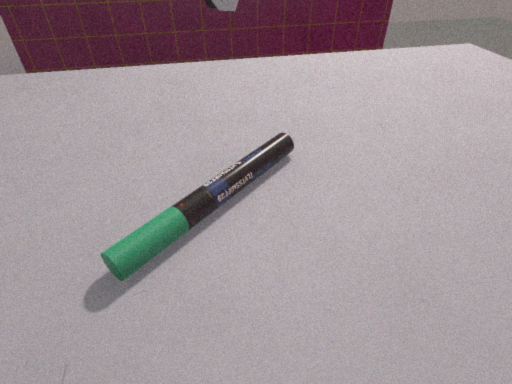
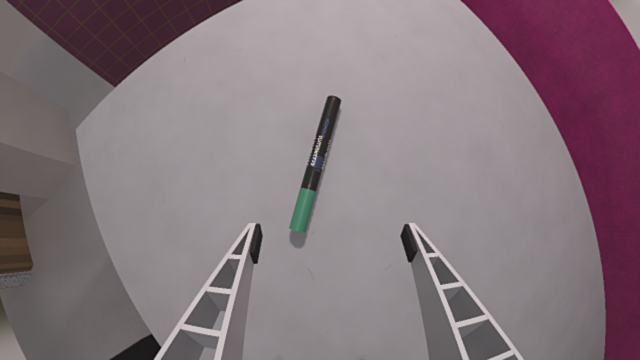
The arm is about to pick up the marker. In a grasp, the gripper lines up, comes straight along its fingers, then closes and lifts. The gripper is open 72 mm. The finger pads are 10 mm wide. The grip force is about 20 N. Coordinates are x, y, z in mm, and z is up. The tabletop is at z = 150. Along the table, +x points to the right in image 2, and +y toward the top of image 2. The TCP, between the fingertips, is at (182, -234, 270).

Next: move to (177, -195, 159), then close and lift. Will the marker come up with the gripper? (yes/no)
yes

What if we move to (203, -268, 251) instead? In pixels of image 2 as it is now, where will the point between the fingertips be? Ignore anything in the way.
(365, 286)

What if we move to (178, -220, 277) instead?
(325, 202)
